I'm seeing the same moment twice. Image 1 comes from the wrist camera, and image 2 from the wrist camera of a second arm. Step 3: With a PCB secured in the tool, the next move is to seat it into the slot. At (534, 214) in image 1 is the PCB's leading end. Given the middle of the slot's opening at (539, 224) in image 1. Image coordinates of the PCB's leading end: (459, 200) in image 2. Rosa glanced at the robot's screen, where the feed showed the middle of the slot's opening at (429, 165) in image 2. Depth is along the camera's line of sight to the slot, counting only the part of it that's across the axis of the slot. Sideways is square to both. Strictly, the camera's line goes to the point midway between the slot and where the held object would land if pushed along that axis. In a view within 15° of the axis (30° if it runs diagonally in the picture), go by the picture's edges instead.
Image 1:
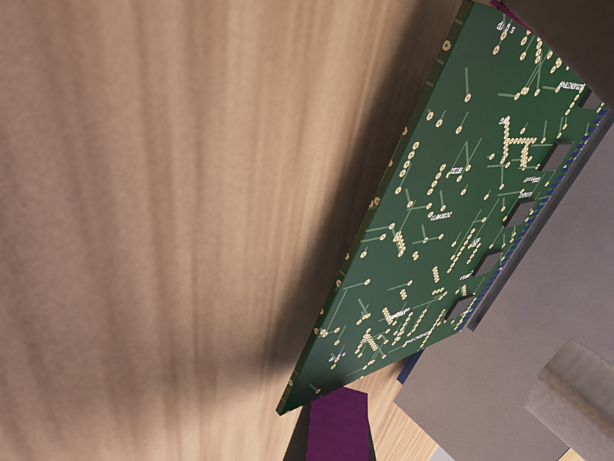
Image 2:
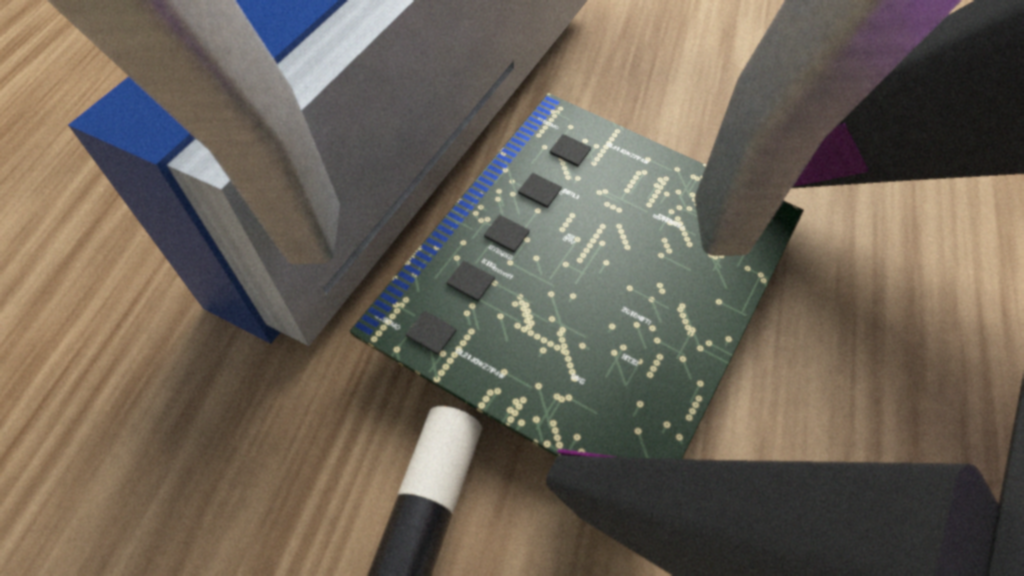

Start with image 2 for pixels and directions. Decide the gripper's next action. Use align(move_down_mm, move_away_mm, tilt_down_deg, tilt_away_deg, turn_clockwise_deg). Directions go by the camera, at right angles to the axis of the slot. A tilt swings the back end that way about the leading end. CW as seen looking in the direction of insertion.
align(-4.9, 3.5, -5, -4, 0)
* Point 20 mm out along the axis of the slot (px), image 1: (508, 241)
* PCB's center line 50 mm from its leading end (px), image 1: (409, 243)
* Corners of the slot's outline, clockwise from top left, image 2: (511, 62), (512, 70), (328, 292), (325, 285)
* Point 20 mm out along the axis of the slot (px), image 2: (506, 194)
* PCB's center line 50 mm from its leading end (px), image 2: (666, 306)
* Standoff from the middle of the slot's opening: 11.7 mm
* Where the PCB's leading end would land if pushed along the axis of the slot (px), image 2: (415, 182)
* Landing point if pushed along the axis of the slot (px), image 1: (551, 205)

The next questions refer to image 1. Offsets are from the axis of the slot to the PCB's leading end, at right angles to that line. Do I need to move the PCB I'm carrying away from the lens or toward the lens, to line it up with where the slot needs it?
I need to move it away from the lens.

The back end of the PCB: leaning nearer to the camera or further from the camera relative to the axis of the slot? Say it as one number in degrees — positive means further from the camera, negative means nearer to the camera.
1
